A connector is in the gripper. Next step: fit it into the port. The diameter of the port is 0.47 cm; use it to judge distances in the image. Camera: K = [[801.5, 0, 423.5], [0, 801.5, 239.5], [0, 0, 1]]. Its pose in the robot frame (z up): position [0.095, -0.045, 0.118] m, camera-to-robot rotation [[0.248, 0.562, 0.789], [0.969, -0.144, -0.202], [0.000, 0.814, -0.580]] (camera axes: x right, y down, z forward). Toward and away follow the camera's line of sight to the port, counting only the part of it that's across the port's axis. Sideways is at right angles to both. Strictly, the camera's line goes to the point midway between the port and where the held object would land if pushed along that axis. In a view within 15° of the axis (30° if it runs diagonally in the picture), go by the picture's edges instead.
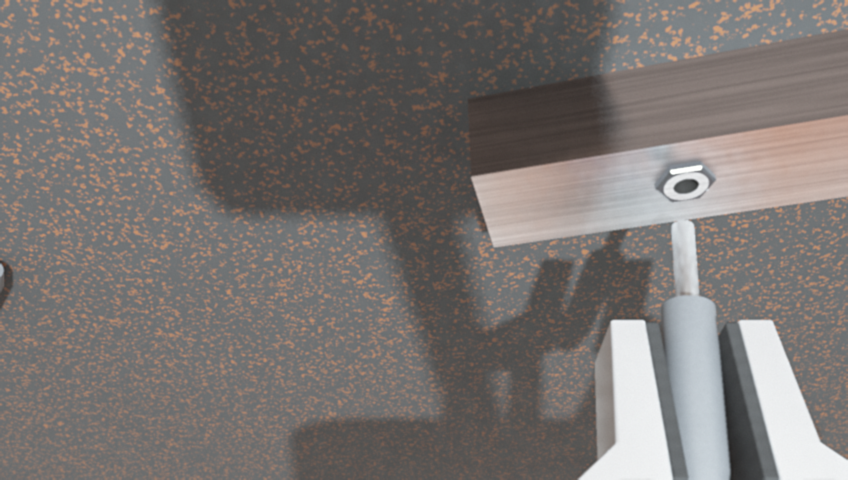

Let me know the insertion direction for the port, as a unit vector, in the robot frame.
[0.00, 0.00, -1.00]
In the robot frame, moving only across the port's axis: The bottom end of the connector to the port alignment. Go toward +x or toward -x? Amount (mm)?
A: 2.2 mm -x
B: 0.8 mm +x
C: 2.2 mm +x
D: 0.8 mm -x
A
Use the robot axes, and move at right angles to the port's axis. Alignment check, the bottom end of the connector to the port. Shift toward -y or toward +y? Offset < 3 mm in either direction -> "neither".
neither
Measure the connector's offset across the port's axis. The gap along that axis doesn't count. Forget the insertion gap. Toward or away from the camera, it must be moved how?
Toward the camera
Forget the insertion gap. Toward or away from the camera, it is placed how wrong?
Too far away from the camera
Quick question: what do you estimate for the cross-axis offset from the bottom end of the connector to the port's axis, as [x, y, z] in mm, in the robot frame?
[-2.2, 1.9, 0.0]
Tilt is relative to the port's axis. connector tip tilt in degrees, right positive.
7
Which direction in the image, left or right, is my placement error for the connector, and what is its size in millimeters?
Left, 2.2 mm
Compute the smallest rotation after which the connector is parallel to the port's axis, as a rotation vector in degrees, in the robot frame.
[-7, 0, 0]
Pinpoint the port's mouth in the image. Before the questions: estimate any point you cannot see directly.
x=686, y=186
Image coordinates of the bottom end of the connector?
x=682, y=224
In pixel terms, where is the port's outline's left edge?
x=673, y=189
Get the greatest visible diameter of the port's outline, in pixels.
27 px
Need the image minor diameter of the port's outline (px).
15 px
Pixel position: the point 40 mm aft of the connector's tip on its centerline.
x=695, y=430
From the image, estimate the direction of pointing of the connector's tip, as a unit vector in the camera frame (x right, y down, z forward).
[0.13, -0.82, 0.56]
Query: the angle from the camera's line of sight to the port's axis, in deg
53°
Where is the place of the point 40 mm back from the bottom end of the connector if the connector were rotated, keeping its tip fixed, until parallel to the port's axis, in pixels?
x=730, y=430
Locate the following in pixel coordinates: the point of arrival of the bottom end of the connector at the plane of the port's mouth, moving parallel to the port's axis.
x=675, y=195
